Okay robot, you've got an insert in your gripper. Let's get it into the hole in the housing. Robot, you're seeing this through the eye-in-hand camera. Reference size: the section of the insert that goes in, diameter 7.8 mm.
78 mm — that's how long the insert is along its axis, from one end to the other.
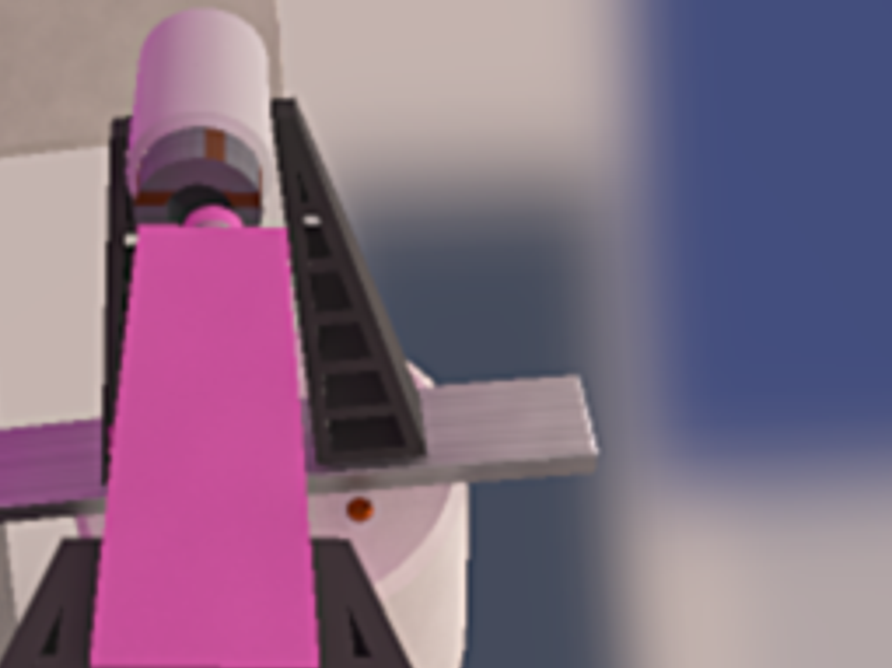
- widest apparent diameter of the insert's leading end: 61 px
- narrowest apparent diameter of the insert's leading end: 53 px
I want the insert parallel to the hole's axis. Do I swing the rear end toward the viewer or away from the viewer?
away
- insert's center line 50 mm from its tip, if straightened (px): [210, 530]
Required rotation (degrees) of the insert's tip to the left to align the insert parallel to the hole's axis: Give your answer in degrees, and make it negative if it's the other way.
0.4
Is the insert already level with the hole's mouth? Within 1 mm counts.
no
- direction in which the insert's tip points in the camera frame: [-0.02, -0.71, 0.71]
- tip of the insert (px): [212, 232]
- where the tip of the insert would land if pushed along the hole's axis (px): [213, 212]
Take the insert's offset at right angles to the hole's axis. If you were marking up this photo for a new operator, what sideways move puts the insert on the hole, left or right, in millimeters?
Left, 1.9 mm
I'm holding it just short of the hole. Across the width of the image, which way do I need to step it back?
To the left.
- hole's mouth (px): [198, 211]
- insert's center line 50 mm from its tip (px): [207, 481]
